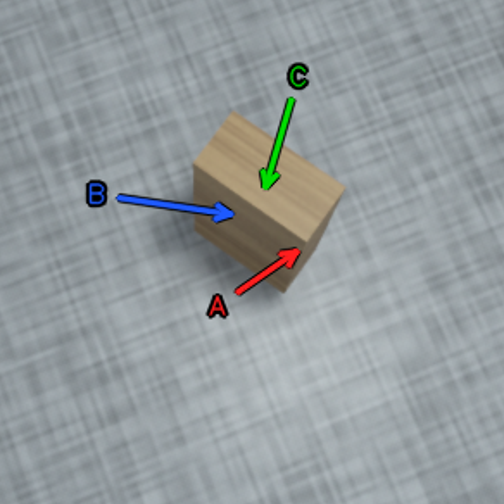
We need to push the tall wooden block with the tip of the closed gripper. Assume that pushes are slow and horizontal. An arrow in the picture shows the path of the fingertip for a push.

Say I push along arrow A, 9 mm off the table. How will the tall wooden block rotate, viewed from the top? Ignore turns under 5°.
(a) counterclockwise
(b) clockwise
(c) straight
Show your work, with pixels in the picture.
The push goes from (238, 291) to (296, 251).
In the picture, it goes mostly right.
The center of mass is at (261, 211). Projected to the push's height, it's at (255, 236).
The push's line passes below the center of mass.
Pushing right, below the center of mass, turns it counterclockwise.
Answer: a
